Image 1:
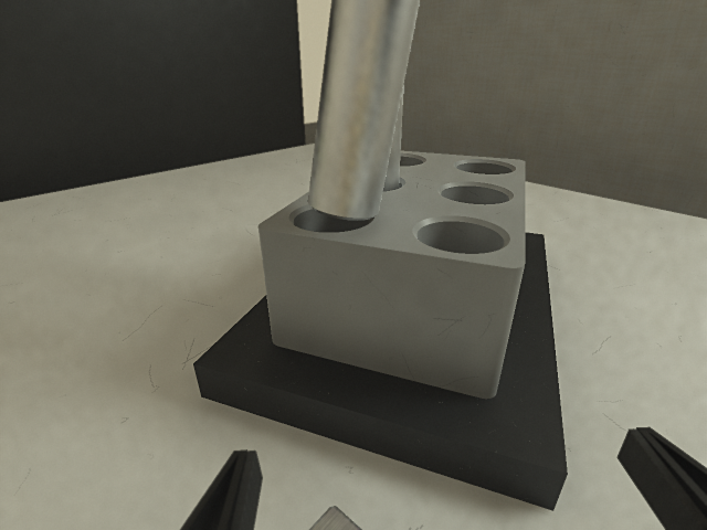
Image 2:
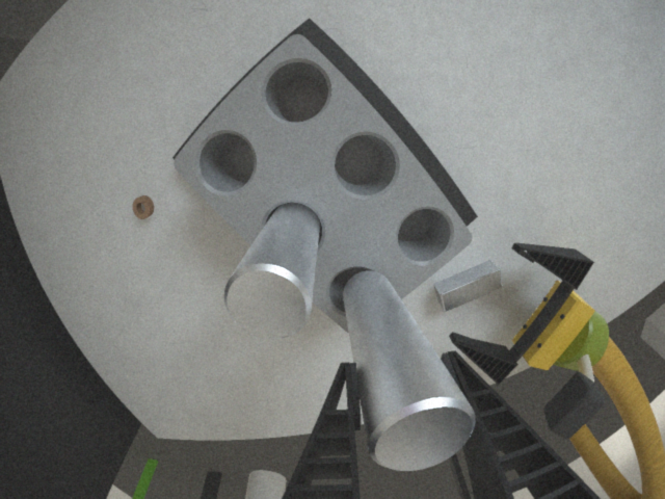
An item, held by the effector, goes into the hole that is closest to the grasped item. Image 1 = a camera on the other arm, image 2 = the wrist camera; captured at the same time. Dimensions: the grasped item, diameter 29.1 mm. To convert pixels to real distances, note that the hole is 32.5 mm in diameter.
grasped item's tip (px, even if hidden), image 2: (367, 293)
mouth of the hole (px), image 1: (331, 215)
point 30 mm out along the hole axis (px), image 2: (360, 322)
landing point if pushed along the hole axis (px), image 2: (366, 290)
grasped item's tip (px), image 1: (343, 209)
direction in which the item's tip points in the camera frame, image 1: [-0.16, 0.90, 0.40]
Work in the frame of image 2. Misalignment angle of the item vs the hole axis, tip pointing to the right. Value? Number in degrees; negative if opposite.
-3
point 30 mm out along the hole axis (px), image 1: (329, 142)
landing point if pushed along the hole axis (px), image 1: (343, 219)
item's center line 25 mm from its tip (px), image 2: (374, 310)
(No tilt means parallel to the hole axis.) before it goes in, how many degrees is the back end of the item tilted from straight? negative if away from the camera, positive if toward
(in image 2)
+10°
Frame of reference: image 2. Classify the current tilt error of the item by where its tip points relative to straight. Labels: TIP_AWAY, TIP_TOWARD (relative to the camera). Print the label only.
TIP_AWAY
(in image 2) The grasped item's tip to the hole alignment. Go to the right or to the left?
left
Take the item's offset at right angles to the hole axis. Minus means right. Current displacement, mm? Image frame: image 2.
-7 mm
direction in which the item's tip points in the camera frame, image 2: [-0.05, -0.18, 0.98]
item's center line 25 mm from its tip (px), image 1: (352, 147)
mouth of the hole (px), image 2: (356, 293)
